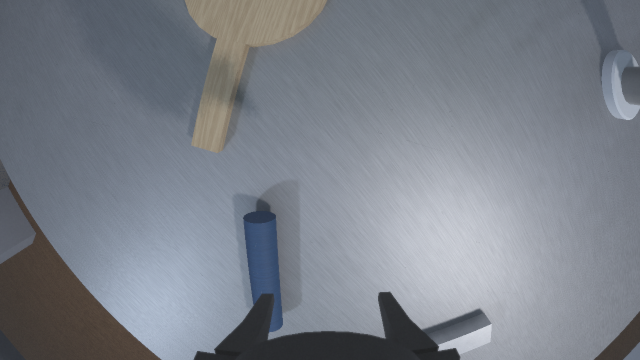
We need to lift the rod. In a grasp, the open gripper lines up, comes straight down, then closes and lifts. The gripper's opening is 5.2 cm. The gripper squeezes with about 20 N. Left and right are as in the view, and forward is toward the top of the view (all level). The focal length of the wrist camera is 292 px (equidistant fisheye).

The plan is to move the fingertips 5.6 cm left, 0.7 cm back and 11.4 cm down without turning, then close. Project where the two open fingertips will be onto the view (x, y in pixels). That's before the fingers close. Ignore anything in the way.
[231, 219] and [289, 219]

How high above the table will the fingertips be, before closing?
2.0 cm

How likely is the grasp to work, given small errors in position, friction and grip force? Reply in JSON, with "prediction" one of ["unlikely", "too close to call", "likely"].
{"prediction": "too close to call"}
